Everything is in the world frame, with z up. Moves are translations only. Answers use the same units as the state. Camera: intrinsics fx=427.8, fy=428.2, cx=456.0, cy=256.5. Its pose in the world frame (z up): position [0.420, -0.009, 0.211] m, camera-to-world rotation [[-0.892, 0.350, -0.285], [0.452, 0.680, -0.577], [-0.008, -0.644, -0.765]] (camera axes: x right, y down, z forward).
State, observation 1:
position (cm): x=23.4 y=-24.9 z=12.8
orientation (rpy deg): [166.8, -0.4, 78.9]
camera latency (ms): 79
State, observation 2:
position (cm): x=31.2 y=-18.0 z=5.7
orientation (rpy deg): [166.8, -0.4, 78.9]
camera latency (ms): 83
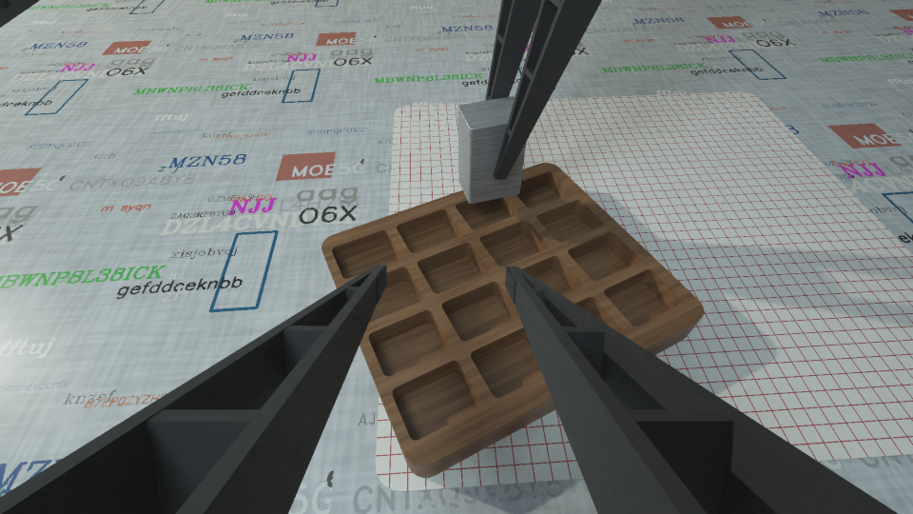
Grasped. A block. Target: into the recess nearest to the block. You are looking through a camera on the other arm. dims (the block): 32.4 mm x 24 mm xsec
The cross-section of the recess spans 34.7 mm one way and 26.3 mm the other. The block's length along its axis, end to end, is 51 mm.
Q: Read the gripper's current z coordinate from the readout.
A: 5.7 cm
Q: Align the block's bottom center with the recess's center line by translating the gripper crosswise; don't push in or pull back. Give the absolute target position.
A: x=31.3 y=-17.9 z=5.7
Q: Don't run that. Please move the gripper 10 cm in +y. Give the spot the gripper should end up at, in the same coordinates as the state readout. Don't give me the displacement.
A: x=31.2 y=-8.0 z=5.7
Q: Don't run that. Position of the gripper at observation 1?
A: x=23.4 y=-24.9 z=12.8
